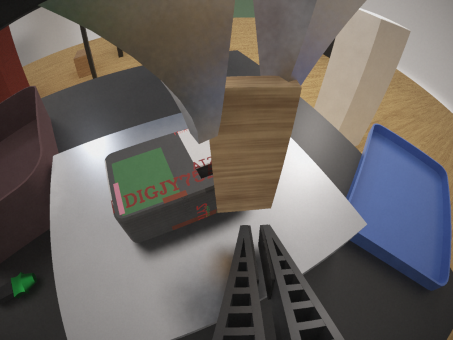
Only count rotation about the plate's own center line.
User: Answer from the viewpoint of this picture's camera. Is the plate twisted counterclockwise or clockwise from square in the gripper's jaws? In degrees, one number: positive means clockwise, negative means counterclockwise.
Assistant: 28

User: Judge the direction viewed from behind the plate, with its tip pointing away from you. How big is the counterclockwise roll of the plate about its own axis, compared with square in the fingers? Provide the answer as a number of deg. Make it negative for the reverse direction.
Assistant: -28

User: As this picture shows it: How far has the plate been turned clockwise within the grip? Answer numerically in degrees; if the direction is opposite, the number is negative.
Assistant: 28

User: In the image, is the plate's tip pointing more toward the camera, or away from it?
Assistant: away

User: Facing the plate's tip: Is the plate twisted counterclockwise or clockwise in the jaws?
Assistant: counterclockwise
